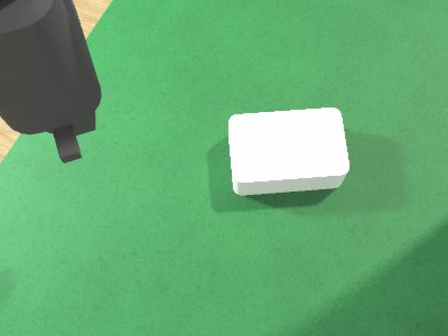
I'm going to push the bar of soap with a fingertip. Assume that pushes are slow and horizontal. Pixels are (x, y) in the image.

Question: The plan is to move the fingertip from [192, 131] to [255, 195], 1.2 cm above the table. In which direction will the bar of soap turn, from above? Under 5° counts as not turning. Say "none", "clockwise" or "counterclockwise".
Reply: counterclockwise
